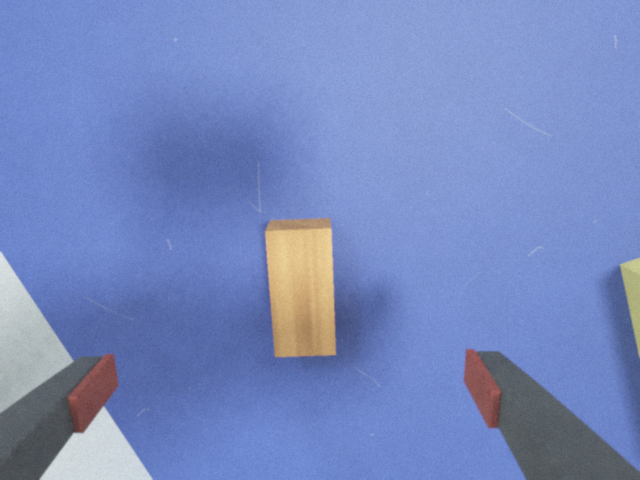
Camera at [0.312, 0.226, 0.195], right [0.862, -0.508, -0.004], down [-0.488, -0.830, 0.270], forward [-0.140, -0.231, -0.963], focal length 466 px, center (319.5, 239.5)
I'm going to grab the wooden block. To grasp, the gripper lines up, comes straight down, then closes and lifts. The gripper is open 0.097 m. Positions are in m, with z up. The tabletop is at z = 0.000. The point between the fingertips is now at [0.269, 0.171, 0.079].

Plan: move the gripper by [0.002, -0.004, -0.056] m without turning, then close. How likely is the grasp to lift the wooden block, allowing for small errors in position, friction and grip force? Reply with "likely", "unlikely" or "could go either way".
unlikely

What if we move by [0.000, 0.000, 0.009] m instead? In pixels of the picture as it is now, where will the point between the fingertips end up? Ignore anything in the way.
[287, 384]

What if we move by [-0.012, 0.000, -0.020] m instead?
[261, 351]

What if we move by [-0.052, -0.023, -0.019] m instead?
[200, 458]

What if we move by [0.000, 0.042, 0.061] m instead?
[93, 368]

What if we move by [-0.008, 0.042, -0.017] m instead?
[195, 238]

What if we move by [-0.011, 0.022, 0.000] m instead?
[215, 322]
